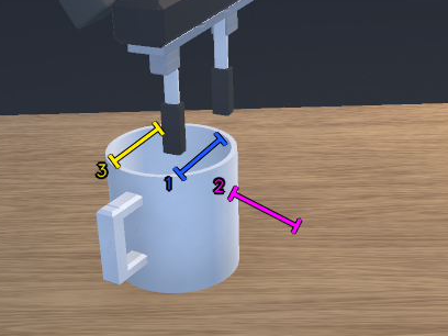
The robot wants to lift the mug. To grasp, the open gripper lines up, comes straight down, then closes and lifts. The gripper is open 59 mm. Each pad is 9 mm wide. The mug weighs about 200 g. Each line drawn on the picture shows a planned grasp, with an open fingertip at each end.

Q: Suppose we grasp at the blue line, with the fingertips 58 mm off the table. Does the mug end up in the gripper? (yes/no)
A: yes
